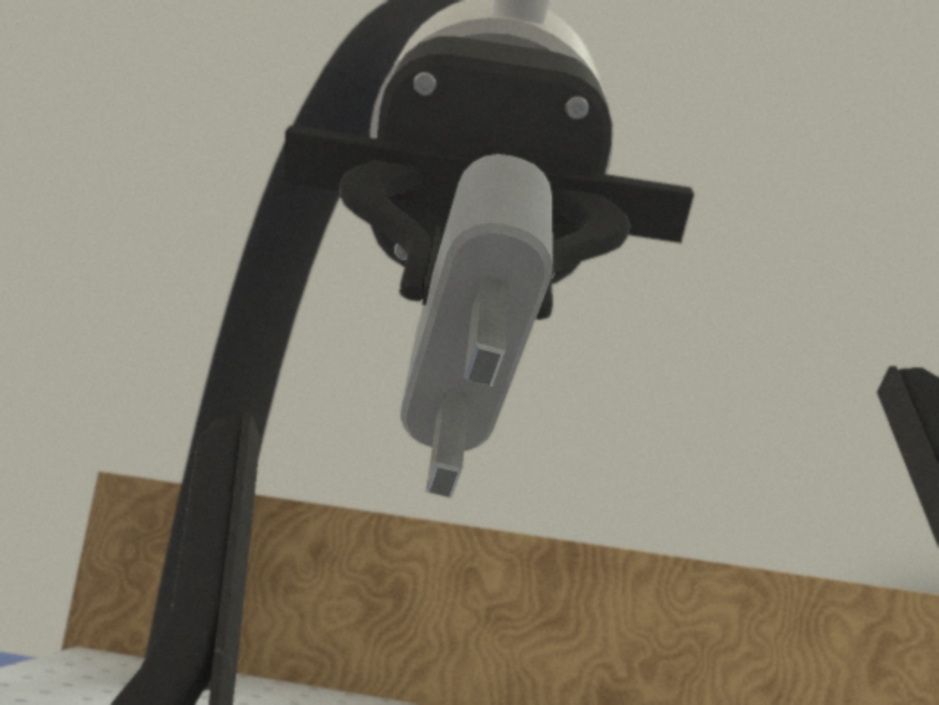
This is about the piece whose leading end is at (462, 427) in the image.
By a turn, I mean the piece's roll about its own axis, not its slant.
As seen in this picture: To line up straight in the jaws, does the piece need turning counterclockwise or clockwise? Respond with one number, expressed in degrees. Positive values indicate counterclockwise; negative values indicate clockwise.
7
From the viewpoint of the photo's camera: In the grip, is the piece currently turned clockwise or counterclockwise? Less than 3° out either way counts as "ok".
Clockwise
